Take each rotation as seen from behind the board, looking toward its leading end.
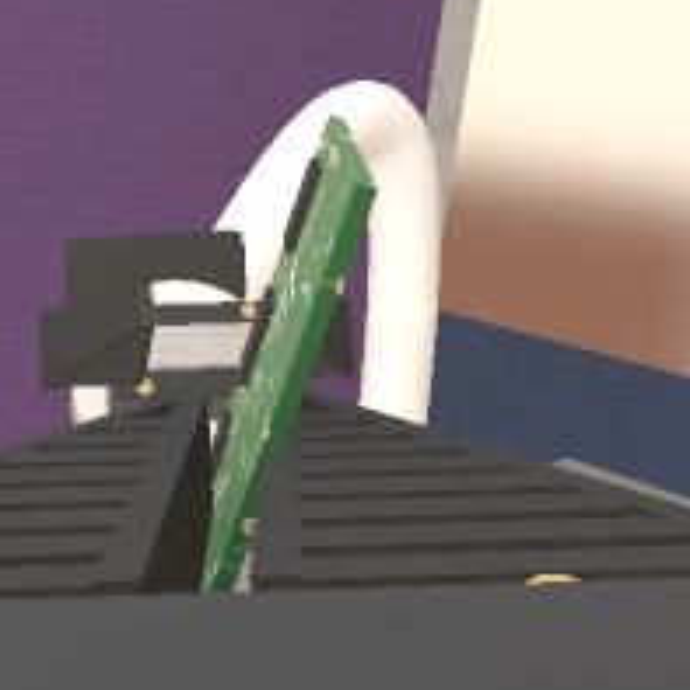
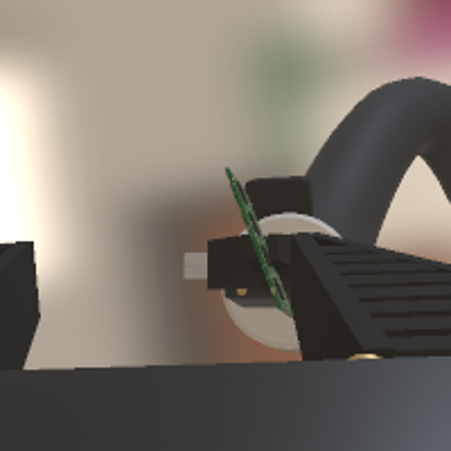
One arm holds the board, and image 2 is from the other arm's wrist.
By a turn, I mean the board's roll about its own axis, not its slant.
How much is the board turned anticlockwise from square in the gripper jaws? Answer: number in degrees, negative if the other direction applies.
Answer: -21

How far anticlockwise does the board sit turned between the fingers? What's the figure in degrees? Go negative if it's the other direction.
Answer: -21
